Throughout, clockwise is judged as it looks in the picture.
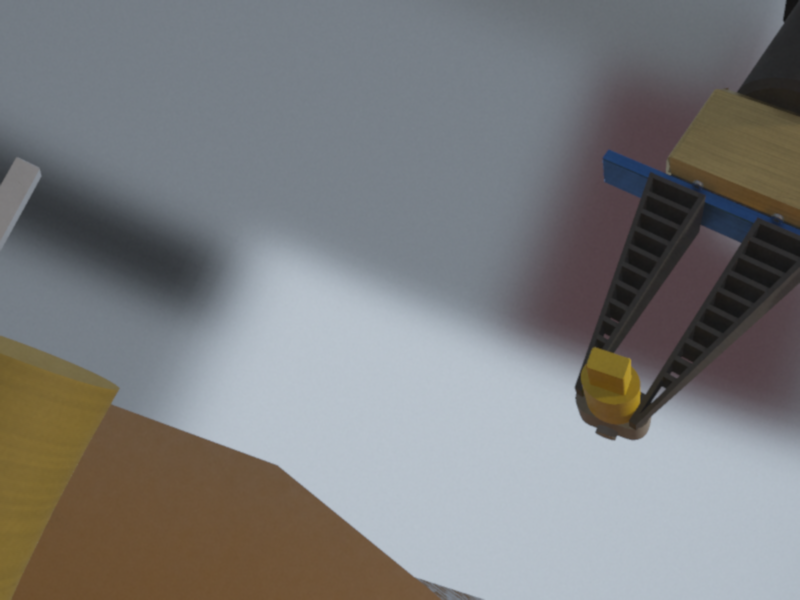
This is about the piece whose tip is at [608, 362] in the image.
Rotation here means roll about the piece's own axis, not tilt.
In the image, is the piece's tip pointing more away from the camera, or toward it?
Toward
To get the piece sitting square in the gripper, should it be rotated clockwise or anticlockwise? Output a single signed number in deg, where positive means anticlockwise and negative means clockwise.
-13
